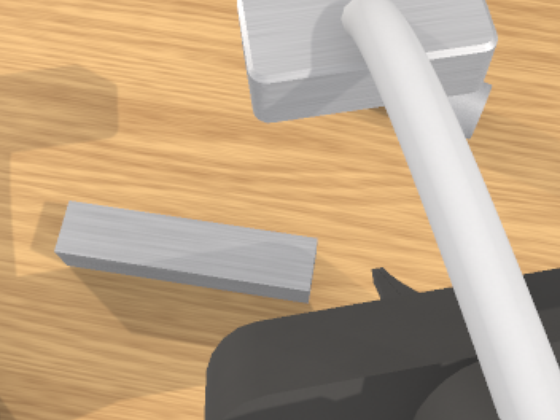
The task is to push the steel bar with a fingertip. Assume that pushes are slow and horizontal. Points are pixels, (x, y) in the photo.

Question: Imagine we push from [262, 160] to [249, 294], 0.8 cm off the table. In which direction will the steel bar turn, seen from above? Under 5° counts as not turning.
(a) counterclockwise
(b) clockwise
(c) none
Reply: b
